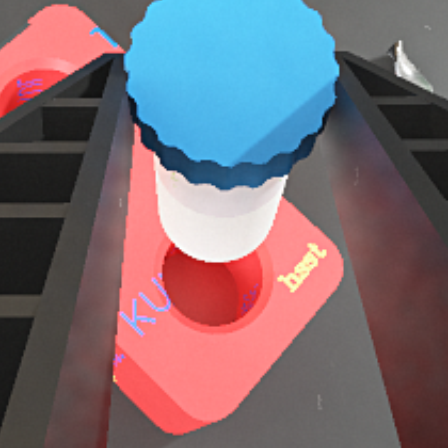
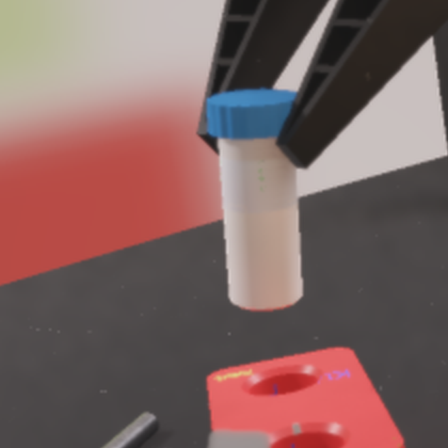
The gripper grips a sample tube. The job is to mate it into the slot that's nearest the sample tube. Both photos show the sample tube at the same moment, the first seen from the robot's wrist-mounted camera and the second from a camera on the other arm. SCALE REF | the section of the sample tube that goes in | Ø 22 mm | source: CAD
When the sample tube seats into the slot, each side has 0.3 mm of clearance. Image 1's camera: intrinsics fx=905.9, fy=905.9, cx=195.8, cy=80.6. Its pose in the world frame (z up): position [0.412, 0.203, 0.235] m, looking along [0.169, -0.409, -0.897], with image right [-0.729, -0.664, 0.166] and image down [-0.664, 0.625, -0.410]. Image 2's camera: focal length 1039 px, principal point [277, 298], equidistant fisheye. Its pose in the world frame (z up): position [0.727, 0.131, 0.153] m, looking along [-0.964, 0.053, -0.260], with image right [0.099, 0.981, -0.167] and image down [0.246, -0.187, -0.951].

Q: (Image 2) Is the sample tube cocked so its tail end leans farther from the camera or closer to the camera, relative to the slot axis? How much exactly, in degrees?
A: Closer, 6°
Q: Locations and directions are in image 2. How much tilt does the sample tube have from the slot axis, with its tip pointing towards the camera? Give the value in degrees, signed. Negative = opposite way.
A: -6
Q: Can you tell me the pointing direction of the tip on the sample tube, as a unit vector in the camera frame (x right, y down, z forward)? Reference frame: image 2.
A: [0.05, 0.93, 0.36]
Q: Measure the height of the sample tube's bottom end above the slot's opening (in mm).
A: 29.5 mm
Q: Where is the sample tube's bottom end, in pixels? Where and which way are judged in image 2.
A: [266, 298]
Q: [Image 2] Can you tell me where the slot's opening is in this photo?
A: [282, 380]
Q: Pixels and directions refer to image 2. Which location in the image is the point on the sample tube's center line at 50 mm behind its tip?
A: [256, 137]
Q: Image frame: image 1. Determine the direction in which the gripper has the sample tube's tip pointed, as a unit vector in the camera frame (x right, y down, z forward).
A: [-0.01, 0.42, 0.91]
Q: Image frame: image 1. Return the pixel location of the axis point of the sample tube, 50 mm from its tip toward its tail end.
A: [227, 101]
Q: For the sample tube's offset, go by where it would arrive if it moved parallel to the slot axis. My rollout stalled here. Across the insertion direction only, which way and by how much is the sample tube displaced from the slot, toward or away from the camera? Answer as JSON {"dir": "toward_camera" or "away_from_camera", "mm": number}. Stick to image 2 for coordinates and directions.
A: {"dir": "toward_camera", "mm": 7.7}
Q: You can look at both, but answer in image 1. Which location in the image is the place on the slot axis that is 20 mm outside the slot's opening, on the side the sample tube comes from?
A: [233, 249]
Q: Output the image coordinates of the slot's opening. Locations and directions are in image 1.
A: [214, 271]
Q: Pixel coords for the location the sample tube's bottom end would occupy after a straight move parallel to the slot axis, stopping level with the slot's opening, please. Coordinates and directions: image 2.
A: [282, 388]
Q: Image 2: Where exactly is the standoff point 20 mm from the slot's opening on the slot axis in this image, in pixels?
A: [271, 320]
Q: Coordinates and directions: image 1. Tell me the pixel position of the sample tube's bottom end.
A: [216, 206]
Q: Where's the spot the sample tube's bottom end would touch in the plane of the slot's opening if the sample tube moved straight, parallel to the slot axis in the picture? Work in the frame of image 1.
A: [191, 244]
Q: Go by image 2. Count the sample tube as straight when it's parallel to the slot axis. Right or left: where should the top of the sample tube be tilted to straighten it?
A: left
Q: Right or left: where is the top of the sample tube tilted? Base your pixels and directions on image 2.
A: right
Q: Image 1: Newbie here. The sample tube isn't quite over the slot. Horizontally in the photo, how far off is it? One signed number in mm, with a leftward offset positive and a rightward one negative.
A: +5.1 mm
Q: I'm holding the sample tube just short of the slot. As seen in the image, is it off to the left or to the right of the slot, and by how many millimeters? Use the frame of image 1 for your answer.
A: To the left, 5.1 mm
